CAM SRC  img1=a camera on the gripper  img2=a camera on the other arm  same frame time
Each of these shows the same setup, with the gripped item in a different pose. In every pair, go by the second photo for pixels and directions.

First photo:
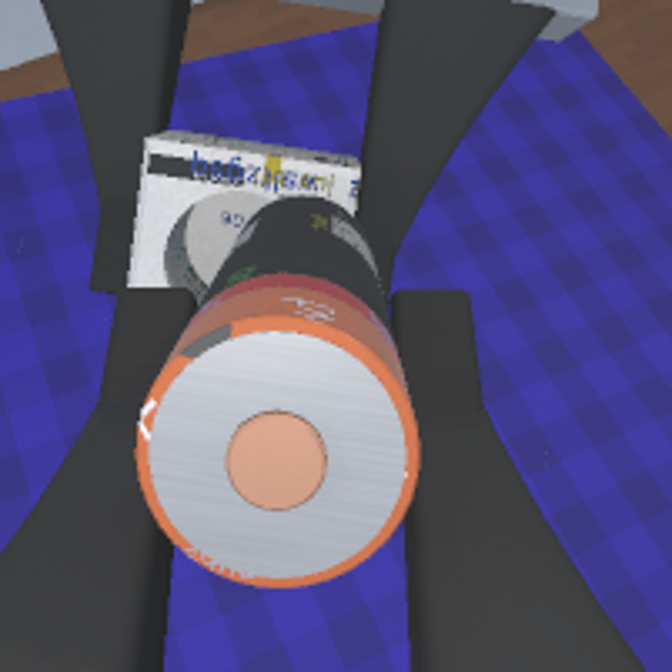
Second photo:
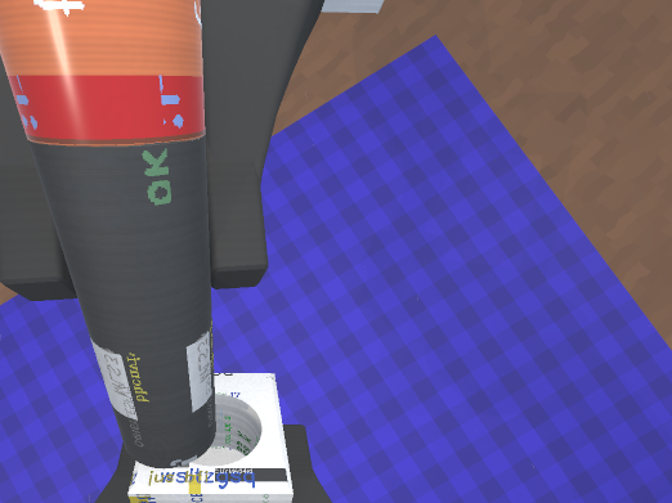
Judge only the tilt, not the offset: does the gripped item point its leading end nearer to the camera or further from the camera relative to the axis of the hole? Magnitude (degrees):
0°
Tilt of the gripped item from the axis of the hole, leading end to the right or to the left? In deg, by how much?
0°
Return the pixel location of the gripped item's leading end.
(170, 431)
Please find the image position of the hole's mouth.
(214, 426)
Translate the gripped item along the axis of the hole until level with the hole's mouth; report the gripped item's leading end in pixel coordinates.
(170, 431)

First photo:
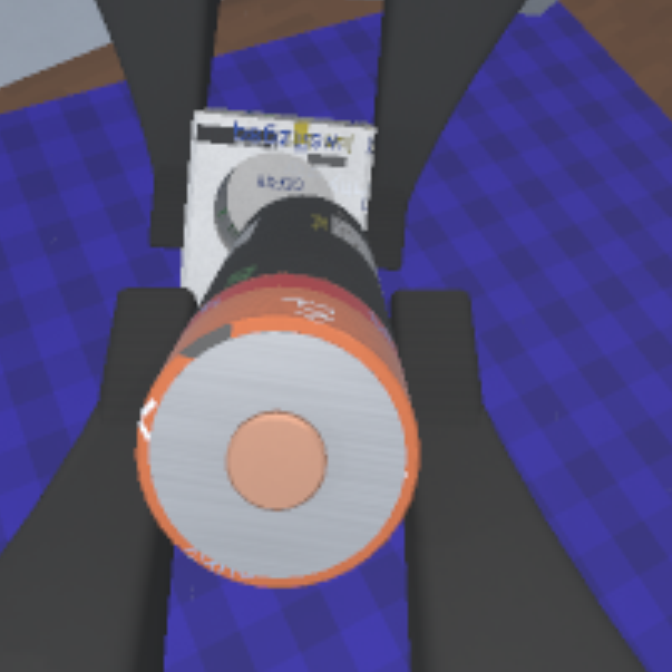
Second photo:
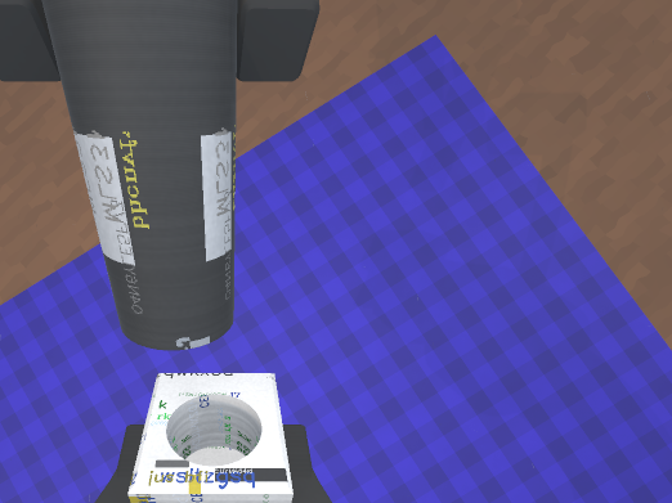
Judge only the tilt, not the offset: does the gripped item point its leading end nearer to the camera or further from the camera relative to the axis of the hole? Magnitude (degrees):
0°
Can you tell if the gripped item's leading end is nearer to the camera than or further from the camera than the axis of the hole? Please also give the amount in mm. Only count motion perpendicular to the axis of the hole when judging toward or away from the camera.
4 mm further
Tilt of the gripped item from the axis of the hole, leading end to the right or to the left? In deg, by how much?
0°
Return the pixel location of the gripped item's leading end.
(178, 319)
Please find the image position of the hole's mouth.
(214, 426)
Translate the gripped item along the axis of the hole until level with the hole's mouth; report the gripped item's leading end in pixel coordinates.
(189, 417)

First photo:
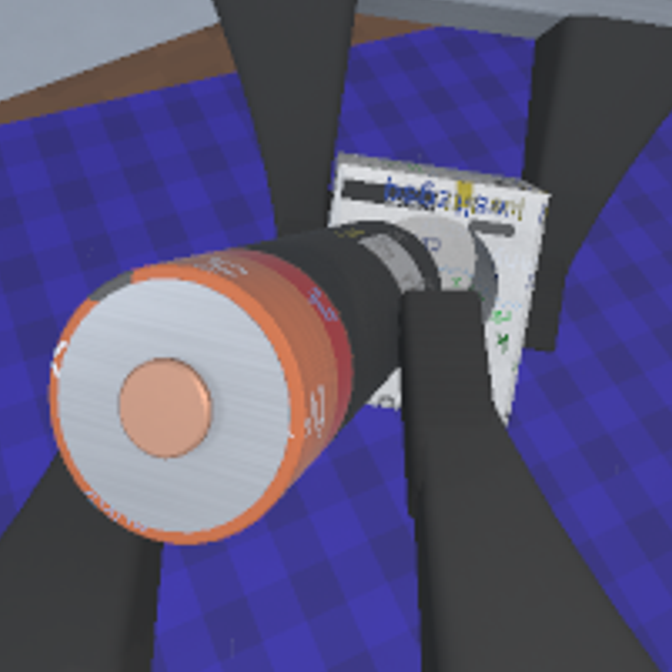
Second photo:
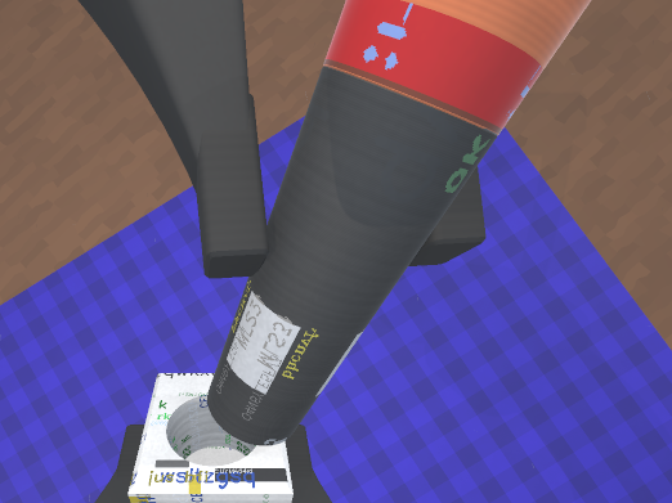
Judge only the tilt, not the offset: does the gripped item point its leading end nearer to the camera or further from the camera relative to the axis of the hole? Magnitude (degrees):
3° further
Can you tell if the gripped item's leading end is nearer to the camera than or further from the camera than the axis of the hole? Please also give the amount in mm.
1 mm further
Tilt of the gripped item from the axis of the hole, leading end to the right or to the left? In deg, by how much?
16° left
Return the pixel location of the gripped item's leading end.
(252, 407)
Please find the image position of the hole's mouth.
(214, 426)
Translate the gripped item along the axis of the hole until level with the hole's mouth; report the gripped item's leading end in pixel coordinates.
(251, 424)

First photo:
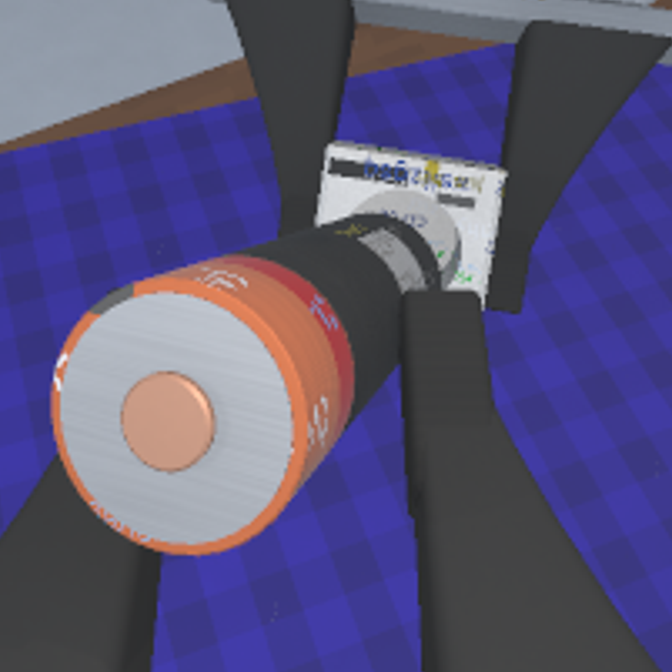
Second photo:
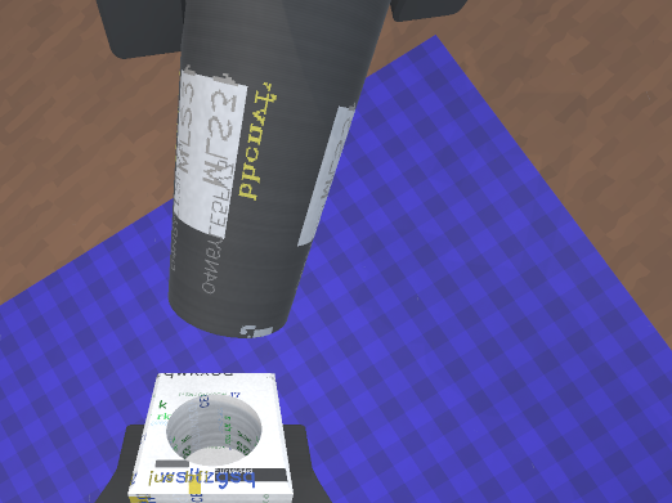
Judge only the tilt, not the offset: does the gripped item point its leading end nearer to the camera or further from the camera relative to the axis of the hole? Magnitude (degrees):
1° further
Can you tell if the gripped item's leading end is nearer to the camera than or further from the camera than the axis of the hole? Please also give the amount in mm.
1 mm further
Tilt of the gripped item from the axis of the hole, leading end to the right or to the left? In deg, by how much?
9° left
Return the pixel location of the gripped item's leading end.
(228, 304)
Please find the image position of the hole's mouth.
(214, 426)
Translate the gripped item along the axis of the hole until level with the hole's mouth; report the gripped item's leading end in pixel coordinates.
(228, 424)
